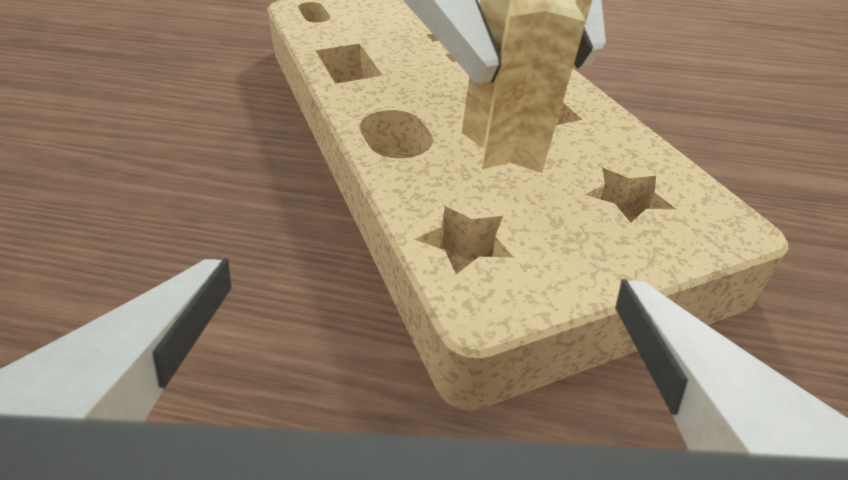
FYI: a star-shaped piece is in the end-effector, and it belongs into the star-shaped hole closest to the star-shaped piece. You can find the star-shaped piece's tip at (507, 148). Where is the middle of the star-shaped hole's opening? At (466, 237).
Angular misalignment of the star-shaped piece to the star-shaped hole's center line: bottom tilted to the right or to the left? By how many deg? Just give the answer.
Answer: Left, 3.2°

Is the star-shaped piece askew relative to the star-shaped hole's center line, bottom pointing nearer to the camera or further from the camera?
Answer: Further

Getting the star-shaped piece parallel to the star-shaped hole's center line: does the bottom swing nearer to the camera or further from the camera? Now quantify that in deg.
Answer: Nearer, 4.7°

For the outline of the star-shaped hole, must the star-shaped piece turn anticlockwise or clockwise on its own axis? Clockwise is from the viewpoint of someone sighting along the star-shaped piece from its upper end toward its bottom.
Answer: Anticlockwise

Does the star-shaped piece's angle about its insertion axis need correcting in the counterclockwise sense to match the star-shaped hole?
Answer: Yes.
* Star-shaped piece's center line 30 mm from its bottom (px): (534, 24)
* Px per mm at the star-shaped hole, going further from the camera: 2.6
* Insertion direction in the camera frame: [-0.02, 0.73, 0.68]
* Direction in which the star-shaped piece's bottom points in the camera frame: [-0.06, 0.67, 0.74]

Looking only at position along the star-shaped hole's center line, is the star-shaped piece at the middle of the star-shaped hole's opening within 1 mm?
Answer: No
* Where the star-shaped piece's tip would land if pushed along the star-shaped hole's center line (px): (494, 239)
